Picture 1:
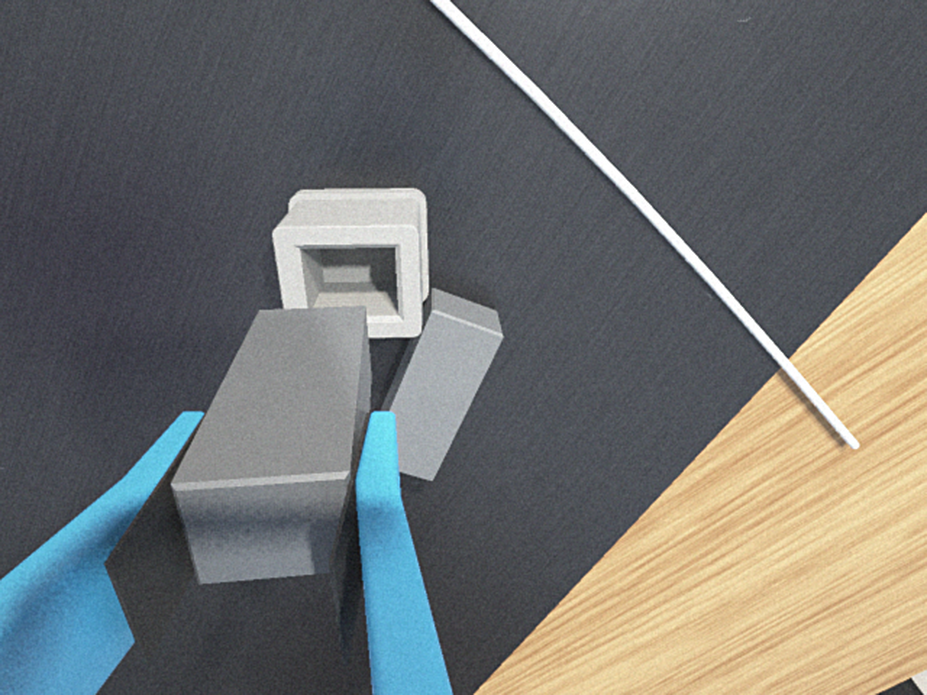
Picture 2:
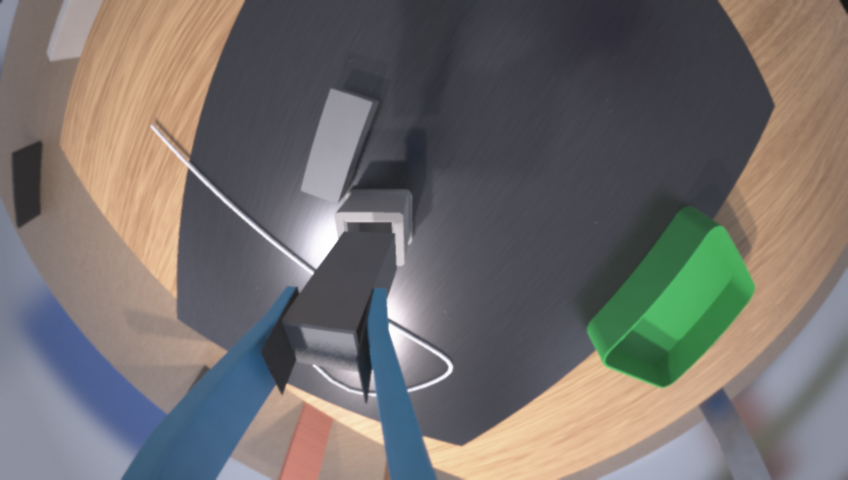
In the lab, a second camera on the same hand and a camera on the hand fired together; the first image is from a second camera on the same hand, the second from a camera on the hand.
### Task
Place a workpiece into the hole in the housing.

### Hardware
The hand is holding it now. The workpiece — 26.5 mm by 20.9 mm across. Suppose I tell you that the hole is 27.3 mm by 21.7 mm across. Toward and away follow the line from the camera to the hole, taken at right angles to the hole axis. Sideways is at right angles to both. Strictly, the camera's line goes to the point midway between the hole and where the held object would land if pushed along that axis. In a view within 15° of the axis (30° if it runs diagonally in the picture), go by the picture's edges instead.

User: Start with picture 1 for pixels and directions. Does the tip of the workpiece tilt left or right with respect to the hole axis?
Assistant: Left

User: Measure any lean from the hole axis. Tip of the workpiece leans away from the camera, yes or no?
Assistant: Yes

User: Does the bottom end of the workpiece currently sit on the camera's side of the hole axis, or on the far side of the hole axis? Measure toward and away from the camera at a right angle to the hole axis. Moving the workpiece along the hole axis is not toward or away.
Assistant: Far side
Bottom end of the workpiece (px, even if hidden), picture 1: (317, 343)
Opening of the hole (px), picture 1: (350, 285)
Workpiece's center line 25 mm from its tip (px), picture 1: (305, 392)
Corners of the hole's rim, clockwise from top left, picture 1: (298, 250), (394, 249), (398, 317), (307, 319)
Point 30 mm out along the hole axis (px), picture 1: (335, 329)
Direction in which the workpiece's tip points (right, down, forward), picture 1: [-0.11, -0.44, 0.89]
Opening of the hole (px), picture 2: (369, 239)
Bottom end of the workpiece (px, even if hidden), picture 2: (371, 249)
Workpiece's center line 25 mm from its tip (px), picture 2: (357, 277)
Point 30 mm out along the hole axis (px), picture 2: (358, 265)
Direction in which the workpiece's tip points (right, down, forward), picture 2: [0.11, -0.50, 0.86]
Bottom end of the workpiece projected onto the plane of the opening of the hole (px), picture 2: (379, 229)
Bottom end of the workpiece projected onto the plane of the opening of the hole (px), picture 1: (331, 306)

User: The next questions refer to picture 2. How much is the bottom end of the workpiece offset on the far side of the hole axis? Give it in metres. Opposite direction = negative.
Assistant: -0.0085

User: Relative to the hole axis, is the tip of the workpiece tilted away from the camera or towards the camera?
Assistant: Towards

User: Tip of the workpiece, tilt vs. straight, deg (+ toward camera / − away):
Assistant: 2°
